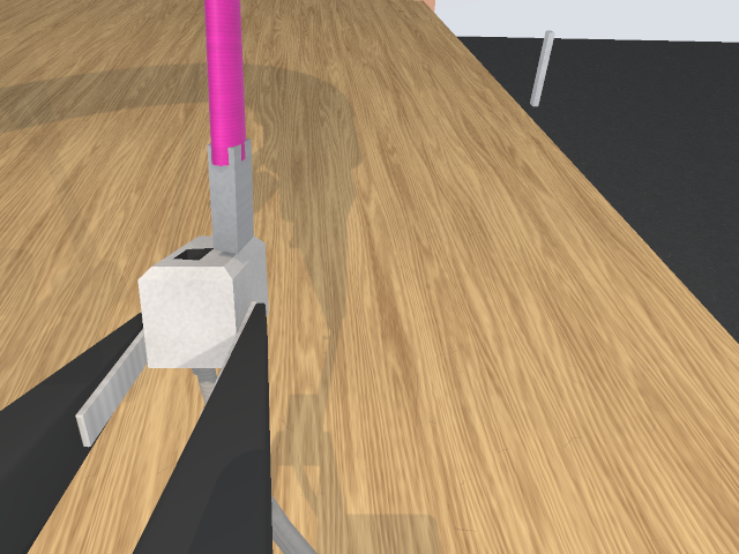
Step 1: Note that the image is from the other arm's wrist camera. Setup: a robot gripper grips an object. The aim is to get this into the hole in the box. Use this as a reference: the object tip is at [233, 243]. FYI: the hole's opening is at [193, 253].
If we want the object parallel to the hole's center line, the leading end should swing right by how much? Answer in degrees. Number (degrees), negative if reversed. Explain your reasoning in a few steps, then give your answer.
Leading end at [233, 243]
30 mm back along its center line: [226, 79]
If it were straight, that would be at [222, 79]
The difference has a component of 2.9 px right
At about 5.91 px/mm, that's 2.9 / 5.91 = 0.5 mm
Its rear end leans asin(0.5 / 30) = 1° that way, so its leading end points left
Answer: 1
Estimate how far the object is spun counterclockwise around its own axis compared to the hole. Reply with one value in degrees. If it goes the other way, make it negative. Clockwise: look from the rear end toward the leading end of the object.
-5
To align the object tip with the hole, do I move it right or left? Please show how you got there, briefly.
Leading end at [233, 243], hole at [193, 253]
Gap along the axis ≈ 1.9 mm
Pushed straight in, it lands at [234, 253]
Its miss has a component of 40.3 px right
Scale that way ≈ 5.37 px/mm
Offset = 40.3 / 5.37 = 7.5 mm
Answer: left
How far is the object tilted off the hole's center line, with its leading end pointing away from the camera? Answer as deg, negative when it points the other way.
9
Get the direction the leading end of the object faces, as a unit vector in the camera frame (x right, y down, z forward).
[-0.06, 0.91, 0.40]
